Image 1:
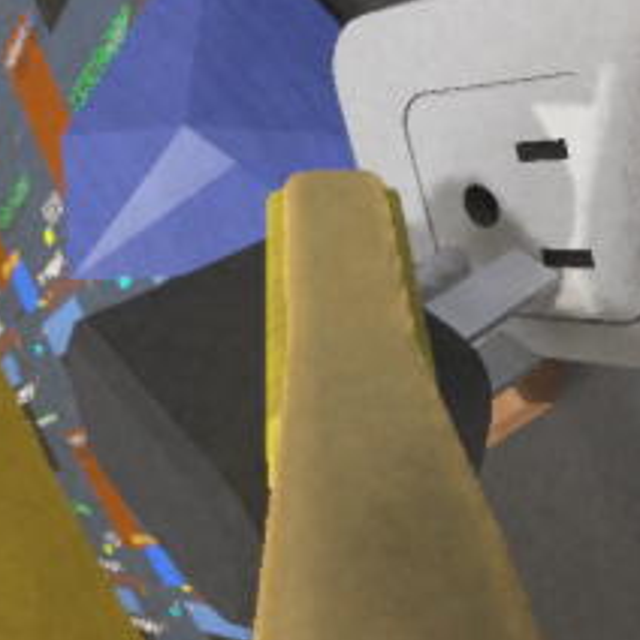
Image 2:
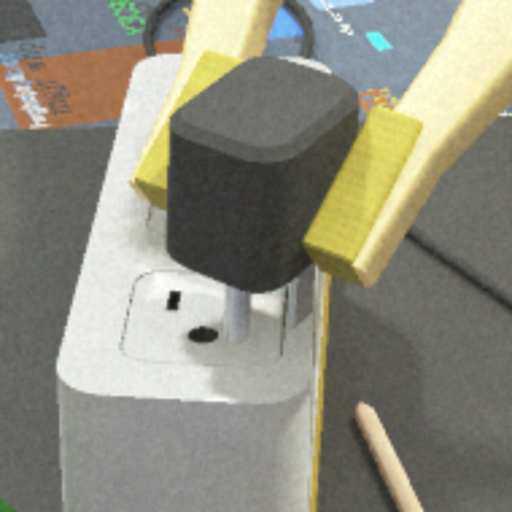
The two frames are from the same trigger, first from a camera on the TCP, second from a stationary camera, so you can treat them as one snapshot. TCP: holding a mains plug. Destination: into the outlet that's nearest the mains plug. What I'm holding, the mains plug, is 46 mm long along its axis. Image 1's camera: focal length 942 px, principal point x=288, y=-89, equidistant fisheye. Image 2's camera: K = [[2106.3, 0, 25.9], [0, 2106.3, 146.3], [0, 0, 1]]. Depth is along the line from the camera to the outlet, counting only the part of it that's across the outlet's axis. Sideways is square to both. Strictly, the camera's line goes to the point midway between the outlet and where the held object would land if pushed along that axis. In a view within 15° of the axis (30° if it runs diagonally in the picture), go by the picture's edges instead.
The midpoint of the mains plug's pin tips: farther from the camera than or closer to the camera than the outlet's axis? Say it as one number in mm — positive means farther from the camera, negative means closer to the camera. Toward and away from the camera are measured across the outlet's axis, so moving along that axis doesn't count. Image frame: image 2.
-4.9
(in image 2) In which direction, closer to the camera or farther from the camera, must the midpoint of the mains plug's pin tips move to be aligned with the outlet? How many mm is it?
4.9 mm farther
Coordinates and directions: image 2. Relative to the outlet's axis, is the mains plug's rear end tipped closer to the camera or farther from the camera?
closer
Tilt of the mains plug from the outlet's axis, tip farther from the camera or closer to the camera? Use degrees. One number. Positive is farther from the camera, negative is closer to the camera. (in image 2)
3
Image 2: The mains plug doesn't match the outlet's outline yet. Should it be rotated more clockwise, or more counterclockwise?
It should be rotated more counterclockwise.
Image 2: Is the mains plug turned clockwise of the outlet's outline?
Yes.
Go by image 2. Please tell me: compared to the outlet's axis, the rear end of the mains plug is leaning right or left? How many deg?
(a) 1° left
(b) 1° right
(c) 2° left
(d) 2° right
d
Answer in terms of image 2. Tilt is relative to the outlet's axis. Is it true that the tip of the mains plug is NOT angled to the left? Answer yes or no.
no
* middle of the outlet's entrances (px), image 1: x=519, y=206
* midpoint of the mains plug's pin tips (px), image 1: x=496, y=285
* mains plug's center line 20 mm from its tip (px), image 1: x=364, y=367
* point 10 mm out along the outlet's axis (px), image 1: x=459, y=240
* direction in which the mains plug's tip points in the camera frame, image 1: [0.79, -0.20, 0.57]
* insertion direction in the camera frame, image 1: [0.78, -0.16, 0.61]
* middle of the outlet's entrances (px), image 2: x=205, y=317
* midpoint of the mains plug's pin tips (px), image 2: x=254, y=322
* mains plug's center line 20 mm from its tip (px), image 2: x=259, y=228
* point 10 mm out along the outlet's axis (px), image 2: x=205, y=270
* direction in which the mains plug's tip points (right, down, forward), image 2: [0.01, 0.86, 0.52]
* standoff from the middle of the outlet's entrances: 2.3 mm
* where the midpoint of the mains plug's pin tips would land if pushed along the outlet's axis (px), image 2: x=254, y=332
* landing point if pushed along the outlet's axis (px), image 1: x=509, y=277
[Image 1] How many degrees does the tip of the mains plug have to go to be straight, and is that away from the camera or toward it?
3°, away from the camera
